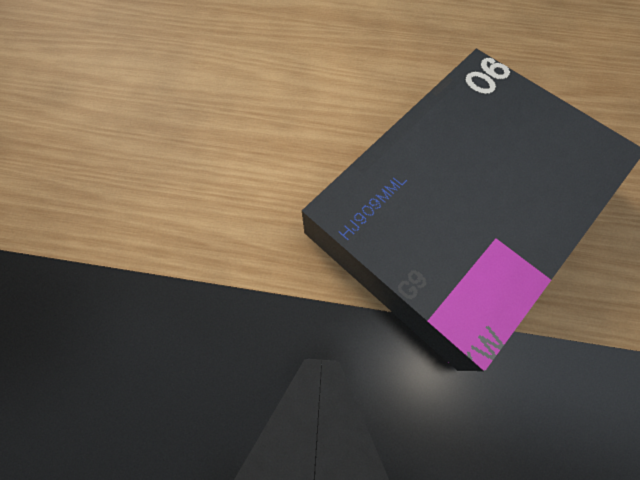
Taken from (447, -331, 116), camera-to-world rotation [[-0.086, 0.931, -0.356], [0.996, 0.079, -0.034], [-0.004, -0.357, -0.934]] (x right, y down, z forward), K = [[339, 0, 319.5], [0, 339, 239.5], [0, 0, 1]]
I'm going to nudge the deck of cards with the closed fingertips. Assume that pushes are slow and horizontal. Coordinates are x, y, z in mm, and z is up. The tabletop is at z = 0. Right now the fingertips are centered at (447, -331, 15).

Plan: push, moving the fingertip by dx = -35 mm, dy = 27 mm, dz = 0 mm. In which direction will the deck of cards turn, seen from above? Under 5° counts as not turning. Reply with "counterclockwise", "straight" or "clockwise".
straight

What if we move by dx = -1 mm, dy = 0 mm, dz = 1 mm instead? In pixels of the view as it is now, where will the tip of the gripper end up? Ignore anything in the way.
(321, 363)
